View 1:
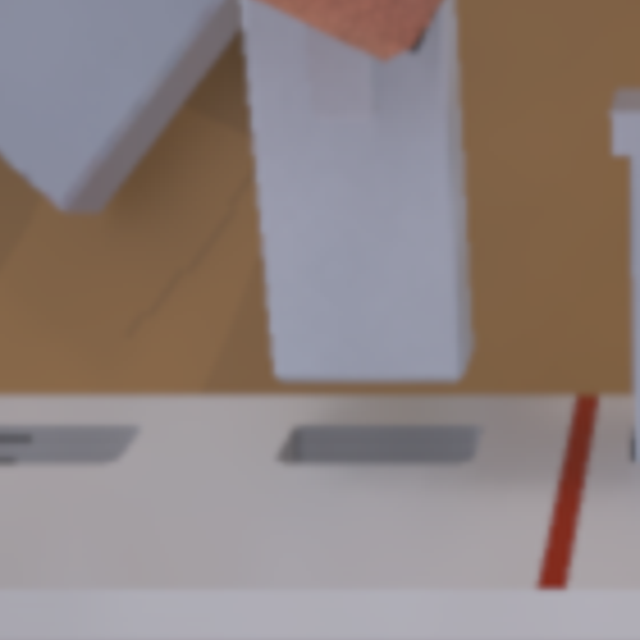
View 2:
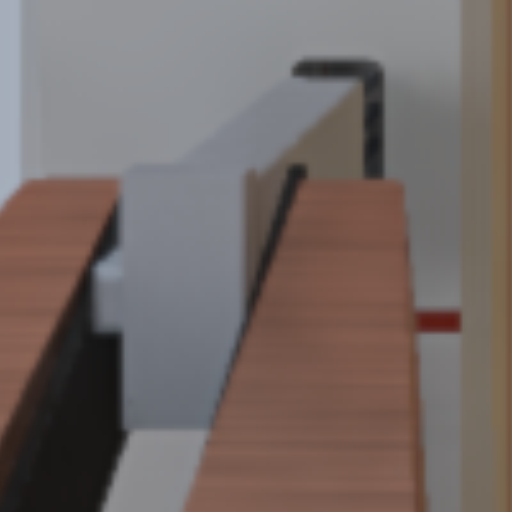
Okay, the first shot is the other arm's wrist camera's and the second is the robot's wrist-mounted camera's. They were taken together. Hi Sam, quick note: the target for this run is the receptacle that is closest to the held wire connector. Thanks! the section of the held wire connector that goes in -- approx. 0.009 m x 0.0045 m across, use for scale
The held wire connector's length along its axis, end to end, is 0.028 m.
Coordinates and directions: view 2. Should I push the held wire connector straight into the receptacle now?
Yes. It's lined up and straight, so slide it straight in.
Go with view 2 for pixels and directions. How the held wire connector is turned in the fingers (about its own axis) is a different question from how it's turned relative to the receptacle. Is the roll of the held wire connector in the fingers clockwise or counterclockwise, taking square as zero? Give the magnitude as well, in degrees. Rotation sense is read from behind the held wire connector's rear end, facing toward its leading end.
0°
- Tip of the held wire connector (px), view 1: [375, 367]
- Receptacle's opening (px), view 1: [381, 443]
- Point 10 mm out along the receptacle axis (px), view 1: [367, 247]
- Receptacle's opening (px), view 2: [337, 146]
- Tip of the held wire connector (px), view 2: [323, 161]
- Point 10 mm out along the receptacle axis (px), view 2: [299, 185]
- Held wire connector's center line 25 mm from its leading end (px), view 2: [203, 281]
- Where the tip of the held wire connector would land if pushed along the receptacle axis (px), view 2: [337, 146]
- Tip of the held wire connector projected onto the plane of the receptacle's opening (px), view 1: [381, 443]
